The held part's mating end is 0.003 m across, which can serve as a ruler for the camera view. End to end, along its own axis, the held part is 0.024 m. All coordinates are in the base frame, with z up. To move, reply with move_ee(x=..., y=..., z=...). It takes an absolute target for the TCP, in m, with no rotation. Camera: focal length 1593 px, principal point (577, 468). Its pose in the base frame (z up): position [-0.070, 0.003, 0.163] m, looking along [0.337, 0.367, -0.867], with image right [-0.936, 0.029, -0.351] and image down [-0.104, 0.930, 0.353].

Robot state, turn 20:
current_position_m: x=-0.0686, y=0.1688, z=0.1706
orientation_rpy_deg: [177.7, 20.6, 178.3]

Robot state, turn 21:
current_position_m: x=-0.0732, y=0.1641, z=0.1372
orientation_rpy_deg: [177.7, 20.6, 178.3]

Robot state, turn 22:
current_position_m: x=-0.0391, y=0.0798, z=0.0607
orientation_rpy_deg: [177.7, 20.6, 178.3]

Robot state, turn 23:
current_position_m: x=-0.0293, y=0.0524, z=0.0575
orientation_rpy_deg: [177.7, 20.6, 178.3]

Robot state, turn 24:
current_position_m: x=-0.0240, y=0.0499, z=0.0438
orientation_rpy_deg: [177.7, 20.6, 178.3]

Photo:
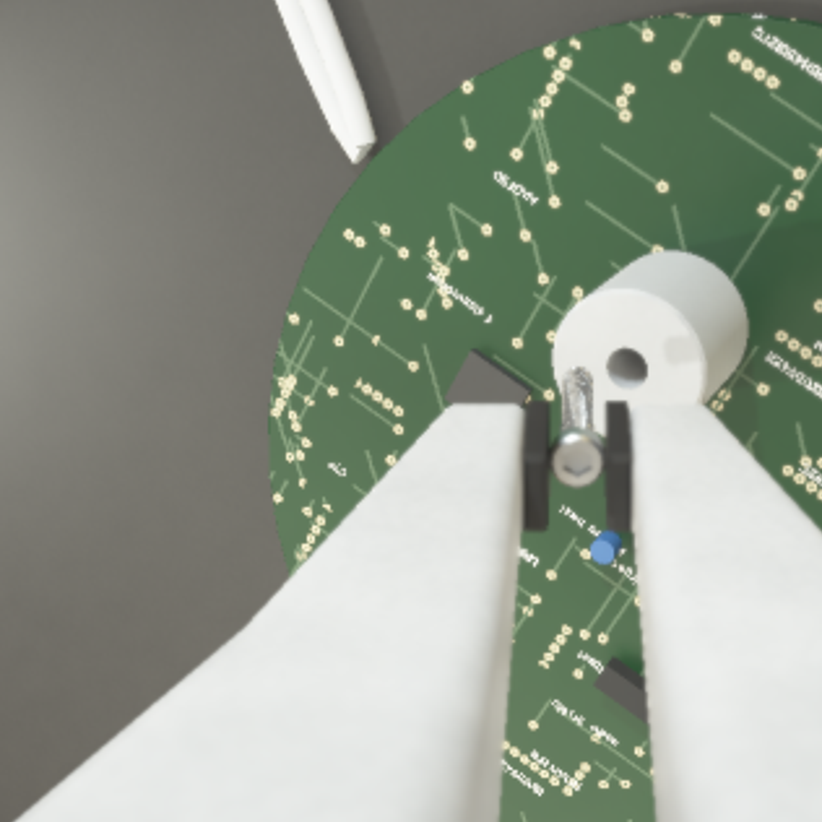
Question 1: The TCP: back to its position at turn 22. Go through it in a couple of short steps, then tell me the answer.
Now at x=-0.0240, y=0.0499, z=0.0438
Move by x=-0.0151, y=0.0299, z=0.0169
x: -0.0240 - 0.0151 = -0.0391
y: 0.0499 + 0.0299 = 0.0798
z: 0.0438 + 0.0169 = 0.0607
Answer: move_ee(x=-0.0391, y=0.0798, z=0.0607)
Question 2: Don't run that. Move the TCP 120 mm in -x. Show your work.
Now at x=-0.0240, y=0.0499, z=0.0438
Move by x=-0.1200, y=0.0000, z=0.0000
x: -0.0240 - 0.1200 = -0.1440
y: 0.0499 + 0.0000 = 0.0499
z: 0.0438 + 0.0000 = 0.0438
Answer: move_ee(x=-0.1440, y=0.0499, z=0.0438)
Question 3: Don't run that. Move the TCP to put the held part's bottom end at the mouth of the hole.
move_ee(x=-0.0274, y=0.0501, z=0.0386)
